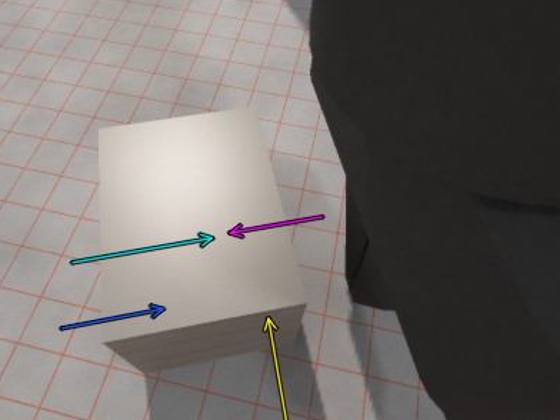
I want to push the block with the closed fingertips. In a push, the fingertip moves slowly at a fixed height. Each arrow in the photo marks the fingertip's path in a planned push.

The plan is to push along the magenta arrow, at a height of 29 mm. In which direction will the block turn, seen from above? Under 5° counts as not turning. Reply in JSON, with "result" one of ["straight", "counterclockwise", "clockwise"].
{"result": "straight"}
